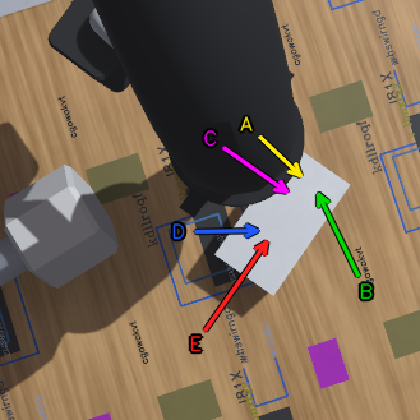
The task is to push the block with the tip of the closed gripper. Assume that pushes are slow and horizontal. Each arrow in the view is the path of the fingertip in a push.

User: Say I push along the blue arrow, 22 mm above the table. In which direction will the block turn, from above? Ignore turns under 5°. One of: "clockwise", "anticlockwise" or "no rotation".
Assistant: anticlockwise
